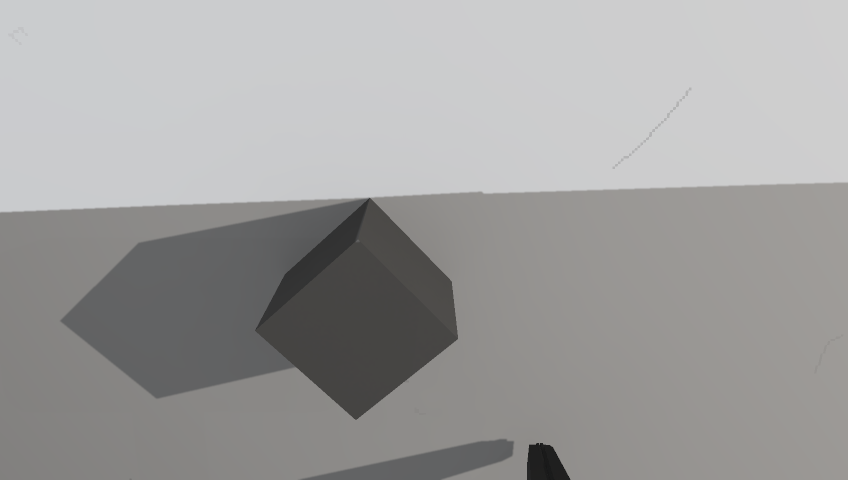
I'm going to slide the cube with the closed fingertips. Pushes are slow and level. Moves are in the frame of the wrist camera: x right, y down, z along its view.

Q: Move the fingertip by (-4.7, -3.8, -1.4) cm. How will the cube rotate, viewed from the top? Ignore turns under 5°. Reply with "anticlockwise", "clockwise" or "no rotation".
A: clockwise

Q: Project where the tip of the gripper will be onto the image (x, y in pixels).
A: (338, 302)

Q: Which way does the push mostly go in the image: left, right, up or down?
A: left

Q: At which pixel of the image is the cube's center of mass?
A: (363, 303)
